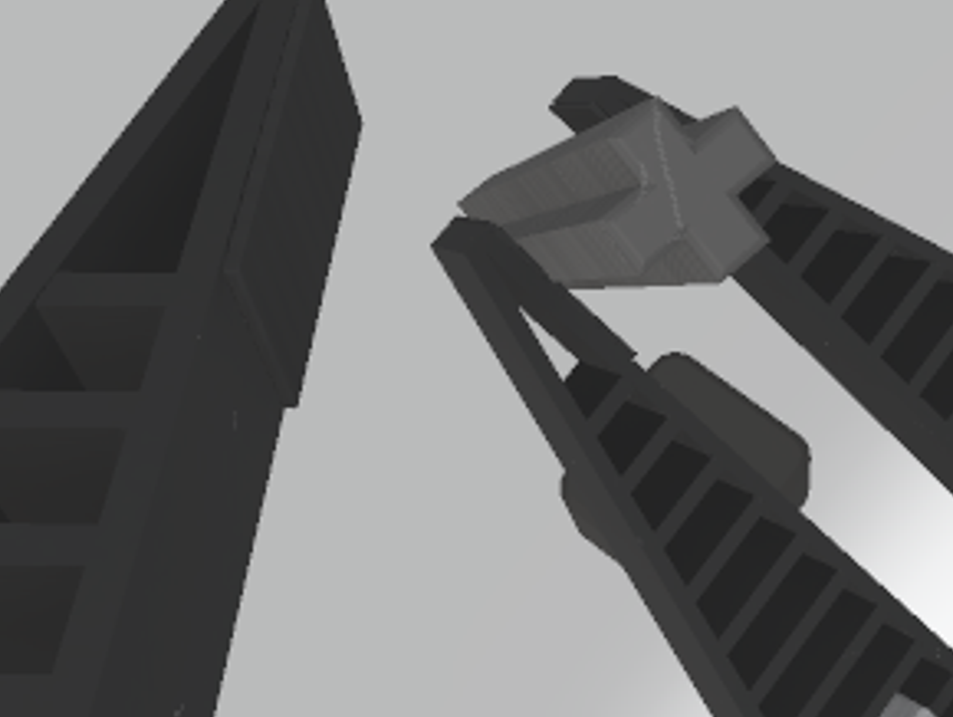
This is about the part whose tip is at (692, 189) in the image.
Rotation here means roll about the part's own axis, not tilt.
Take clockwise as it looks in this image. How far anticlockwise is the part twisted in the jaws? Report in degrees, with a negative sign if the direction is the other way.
-11
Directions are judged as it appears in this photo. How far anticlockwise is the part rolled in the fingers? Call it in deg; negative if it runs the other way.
-11
